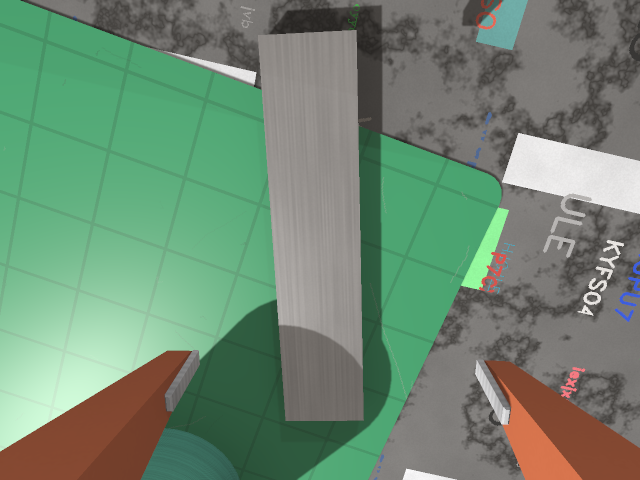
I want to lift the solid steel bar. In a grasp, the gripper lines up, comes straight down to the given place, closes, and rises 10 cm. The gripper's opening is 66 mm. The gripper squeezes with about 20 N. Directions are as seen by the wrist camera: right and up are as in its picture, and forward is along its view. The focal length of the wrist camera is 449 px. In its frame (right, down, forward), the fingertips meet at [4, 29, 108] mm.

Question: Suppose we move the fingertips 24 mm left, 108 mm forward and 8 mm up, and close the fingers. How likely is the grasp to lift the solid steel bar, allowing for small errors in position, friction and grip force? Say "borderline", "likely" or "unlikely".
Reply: unlikely

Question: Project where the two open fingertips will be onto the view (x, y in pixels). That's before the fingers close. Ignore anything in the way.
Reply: [210, 282] and [347, 286]

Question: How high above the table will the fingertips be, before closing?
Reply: 4 mm

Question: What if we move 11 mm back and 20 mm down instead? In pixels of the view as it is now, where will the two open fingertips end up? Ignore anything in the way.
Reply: [186, 463] and [493, 477]
